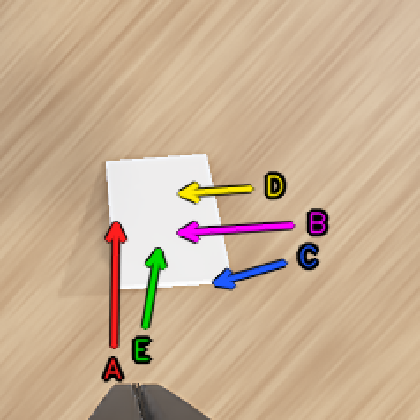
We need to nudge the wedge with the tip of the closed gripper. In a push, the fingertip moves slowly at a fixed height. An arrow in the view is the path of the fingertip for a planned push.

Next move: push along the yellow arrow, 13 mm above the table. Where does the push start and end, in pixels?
From [250, 188] to [182, 193]

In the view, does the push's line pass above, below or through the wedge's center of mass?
Above it

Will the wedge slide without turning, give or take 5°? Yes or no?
No
